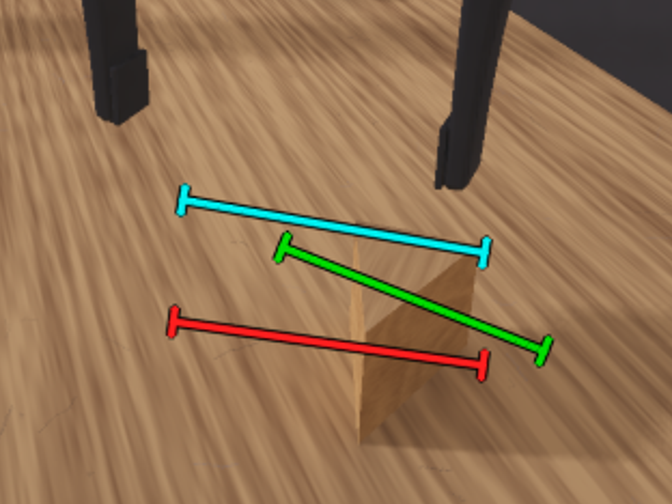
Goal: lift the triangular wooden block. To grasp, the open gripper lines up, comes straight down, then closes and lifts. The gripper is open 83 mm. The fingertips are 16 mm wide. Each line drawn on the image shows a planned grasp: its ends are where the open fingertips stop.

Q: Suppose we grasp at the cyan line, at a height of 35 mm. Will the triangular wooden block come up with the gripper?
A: No
